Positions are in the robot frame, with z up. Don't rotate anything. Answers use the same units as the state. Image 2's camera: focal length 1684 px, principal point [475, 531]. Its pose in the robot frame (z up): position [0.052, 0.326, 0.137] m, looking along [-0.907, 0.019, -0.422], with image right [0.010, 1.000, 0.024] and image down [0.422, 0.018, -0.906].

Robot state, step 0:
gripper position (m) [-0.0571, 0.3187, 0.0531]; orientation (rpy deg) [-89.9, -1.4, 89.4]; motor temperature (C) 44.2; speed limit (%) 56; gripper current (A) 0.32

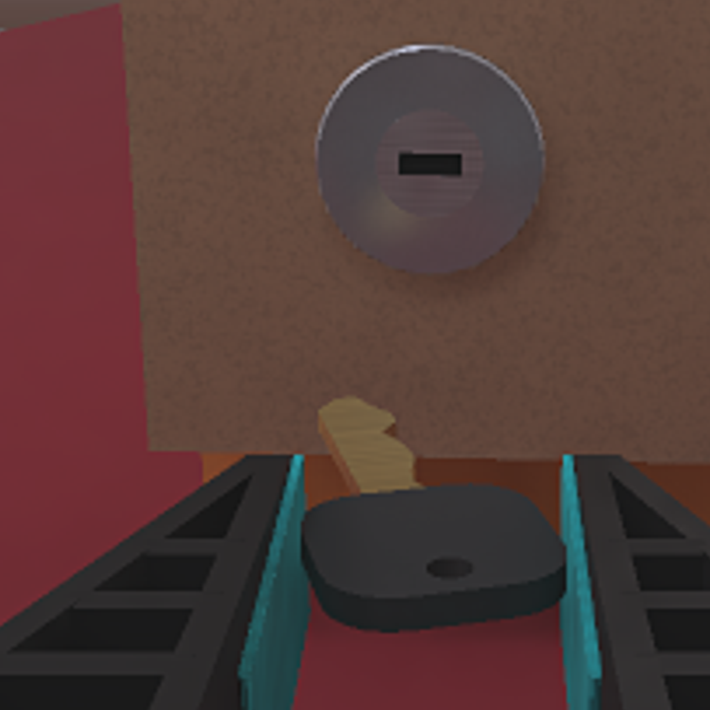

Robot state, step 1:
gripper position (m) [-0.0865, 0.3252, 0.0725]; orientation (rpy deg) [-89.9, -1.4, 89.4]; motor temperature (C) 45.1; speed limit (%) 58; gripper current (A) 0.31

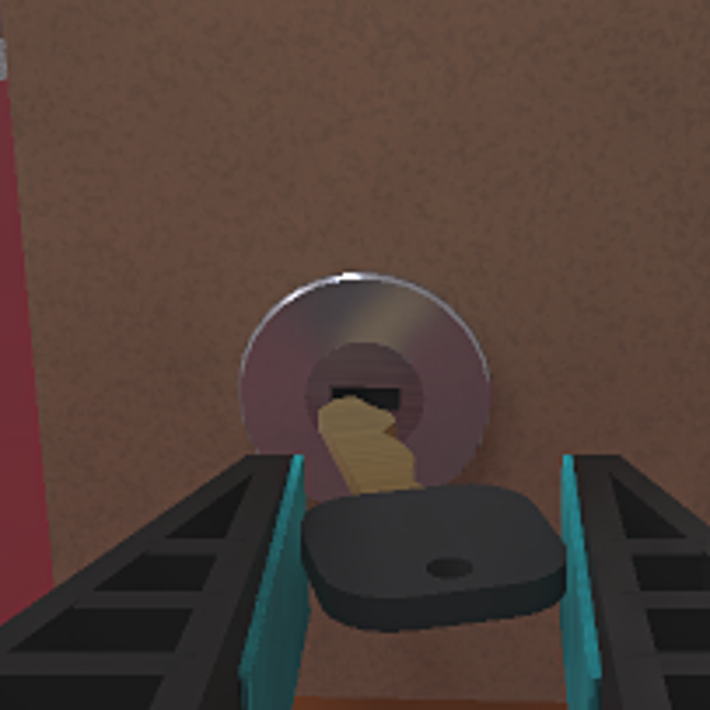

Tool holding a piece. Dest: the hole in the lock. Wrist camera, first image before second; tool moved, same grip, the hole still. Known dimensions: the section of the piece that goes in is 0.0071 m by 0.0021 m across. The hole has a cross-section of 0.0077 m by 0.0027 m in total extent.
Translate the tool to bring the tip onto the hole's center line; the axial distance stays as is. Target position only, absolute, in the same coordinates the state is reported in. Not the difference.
[-0.0865, 0.3267, 0.0708]
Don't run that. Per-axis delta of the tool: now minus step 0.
[-0.0294, 0.0065, 0.0194]
